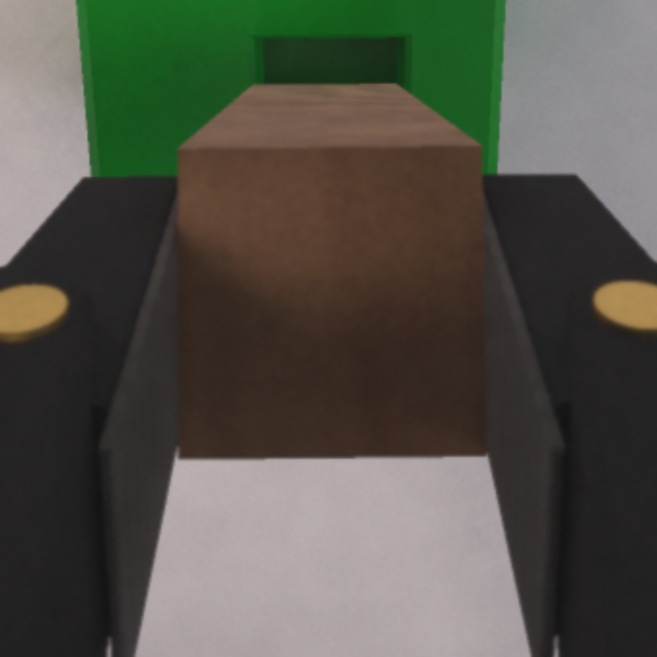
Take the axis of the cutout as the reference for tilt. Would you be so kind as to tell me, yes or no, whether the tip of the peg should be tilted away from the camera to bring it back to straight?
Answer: No

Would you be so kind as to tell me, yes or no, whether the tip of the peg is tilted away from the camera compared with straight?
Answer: Yes

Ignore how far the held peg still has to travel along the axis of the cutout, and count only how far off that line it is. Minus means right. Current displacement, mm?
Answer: 1 mm

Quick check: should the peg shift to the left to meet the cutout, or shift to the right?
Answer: It should shift to the right.

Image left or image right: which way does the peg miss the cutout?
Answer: Image left
